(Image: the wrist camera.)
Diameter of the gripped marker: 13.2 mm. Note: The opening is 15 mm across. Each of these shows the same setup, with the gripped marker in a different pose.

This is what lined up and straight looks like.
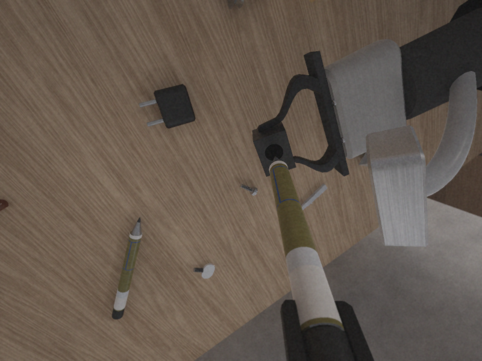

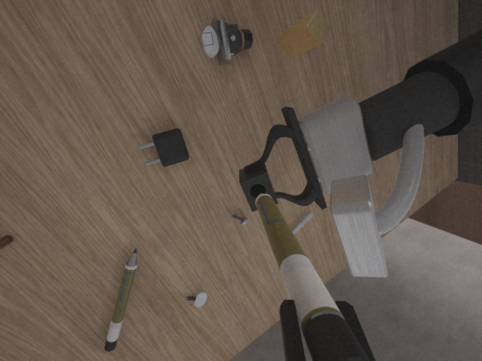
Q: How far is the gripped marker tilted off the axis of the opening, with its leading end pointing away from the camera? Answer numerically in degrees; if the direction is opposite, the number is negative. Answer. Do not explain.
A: 9.7
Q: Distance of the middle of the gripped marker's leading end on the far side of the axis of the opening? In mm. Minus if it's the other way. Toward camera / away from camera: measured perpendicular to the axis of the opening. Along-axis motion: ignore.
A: -7.6
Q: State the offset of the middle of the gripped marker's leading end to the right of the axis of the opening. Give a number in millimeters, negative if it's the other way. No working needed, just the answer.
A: 1.5
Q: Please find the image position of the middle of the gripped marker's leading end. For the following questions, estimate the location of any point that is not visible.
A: (260, 193)
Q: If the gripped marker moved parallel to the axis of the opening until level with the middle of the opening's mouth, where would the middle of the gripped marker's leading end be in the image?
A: (258, 183)
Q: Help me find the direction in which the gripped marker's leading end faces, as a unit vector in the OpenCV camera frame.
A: [-0.07, -0.26, 0.96]
